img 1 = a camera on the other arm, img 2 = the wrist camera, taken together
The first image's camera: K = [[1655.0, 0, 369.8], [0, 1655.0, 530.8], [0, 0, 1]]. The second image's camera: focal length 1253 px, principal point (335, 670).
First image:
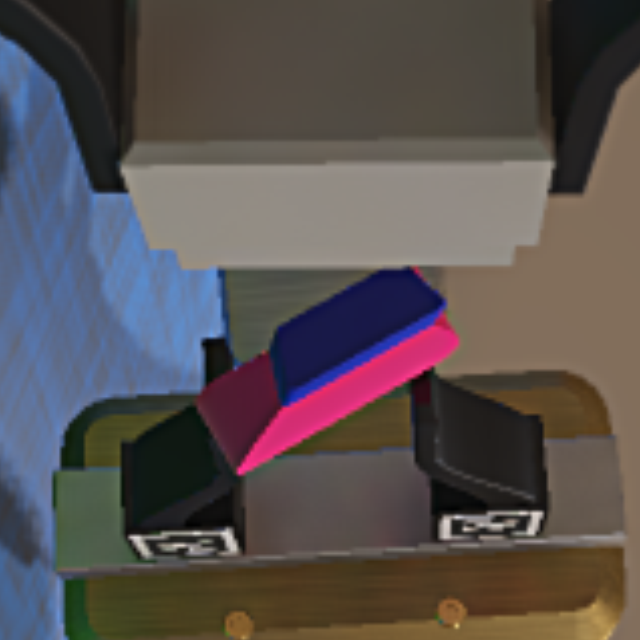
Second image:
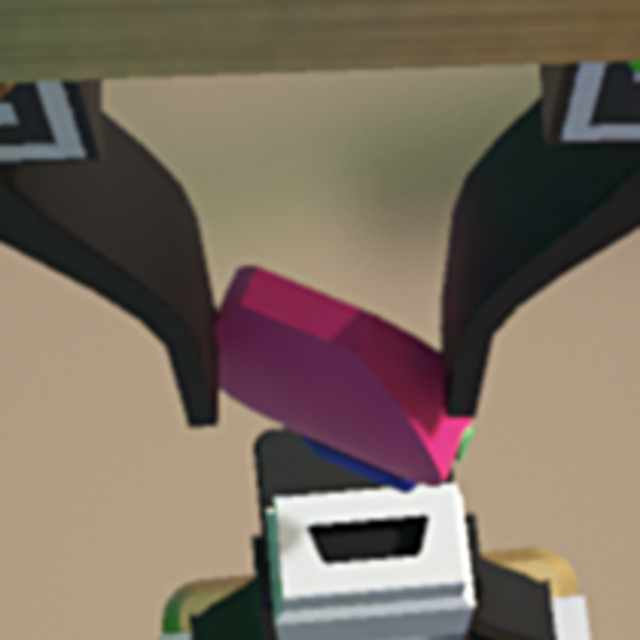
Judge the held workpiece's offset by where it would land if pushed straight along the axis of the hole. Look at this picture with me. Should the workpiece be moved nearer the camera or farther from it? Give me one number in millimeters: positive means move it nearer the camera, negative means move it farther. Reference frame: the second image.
+4.5 mm
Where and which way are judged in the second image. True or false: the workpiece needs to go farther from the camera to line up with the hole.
False
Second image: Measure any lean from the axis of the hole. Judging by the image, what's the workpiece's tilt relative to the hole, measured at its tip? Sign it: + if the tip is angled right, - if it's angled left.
7°
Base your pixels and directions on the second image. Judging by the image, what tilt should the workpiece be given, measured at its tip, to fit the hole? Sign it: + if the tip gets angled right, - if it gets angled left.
-7°
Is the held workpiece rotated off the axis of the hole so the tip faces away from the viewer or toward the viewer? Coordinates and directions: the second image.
Away
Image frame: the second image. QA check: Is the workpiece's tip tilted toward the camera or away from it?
The tip is tilted 10° away from the camera.
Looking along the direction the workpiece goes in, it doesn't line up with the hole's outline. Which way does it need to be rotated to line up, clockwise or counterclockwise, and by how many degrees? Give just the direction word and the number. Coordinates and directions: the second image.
counterclockwise 31
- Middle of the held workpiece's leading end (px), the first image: (353, 320)
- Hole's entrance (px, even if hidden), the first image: (346, 181)
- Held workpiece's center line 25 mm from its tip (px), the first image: (329, 367)
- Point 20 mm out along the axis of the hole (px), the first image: (352, 272)
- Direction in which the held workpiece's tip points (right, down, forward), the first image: [0.12, -0.09, -0.99]
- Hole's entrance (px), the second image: (369, 539)
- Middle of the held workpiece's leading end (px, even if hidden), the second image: (369, 454)
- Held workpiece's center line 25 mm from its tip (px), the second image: (346, 400)
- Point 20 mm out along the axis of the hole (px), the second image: (371, 489)
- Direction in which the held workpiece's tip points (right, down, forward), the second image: [0.13, 0.08, 0.99]
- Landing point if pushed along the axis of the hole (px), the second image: (367, 512)
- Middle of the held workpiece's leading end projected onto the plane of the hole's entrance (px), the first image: (347, 229)
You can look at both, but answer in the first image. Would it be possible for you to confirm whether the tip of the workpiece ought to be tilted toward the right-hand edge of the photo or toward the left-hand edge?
It ought to be tilted toward the left-hand edge.
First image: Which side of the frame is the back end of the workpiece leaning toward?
Left
